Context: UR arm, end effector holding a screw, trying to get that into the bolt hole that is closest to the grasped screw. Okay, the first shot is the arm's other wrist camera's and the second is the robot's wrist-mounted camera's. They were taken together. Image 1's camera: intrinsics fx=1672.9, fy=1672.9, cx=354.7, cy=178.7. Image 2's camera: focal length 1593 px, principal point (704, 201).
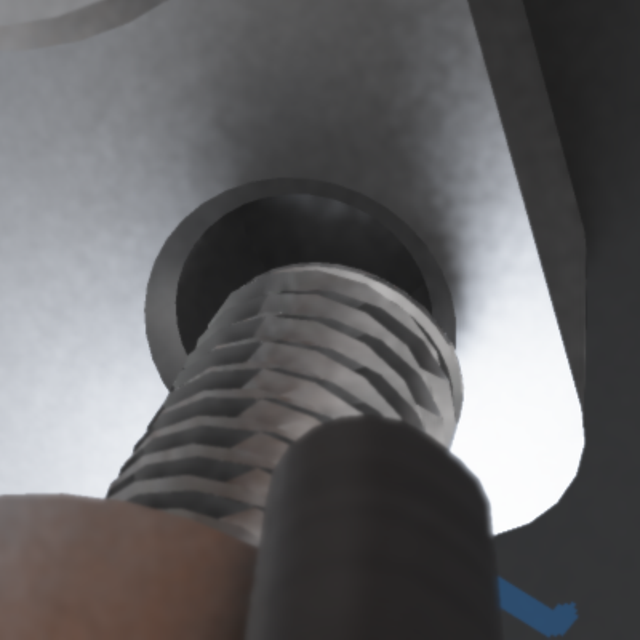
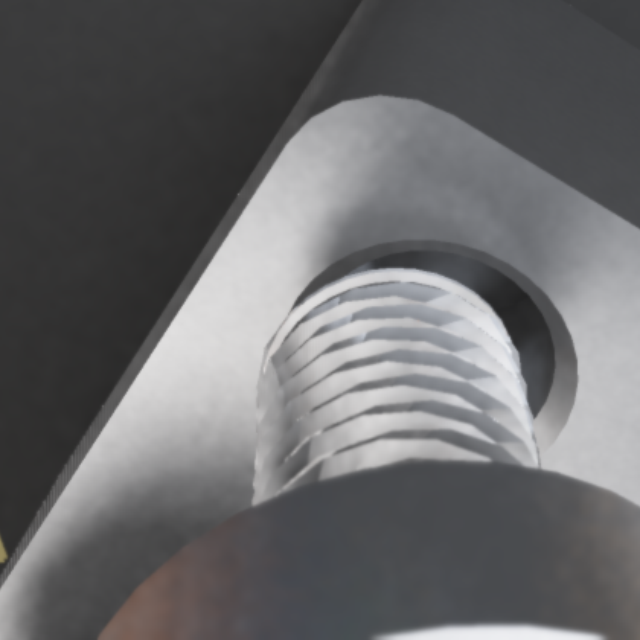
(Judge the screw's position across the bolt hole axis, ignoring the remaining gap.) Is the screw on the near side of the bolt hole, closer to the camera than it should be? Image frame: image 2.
Yes
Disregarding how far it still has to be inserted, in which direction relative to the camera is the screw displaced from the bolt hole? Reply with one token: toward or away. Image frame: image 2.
toward
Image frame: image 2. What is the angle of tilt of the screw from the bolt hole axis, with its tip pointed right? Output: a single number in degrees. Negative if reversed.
-11.3
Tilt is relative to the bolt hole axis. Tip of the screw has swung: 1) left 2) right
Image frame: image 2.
1
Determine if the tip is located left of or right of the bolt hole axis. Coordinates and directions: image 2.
Left
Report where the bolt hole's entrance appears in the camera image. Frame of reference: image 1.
(298, 327)
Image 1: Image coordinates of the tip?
(337, 372)
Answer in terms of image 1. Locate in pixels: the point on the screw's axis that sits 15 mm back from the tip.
(276, 498)
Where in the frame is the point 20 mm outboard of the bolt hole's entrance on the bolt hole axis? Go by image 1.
(247, 450)
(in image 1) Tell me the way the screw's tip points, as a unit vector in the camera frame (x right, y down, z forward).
[0.26, -0.46, 0.85]
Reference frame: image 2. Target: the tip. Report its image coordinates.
(391, 374)
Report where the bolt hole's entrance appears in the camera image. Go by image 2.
(429, 371)
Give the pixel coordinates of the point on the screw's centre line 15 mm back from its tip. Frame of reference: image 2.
(401, 488)
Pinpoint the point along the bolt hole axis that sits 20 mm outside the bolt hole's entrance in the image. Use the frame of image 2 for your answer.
(389, 523)
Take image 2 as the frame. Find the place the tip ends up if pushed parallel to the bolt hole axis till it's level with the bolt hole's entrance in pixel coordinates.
(402, 335)
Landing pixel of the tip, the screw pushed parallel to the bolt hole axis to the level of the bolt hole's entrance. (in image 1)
(348, 338)
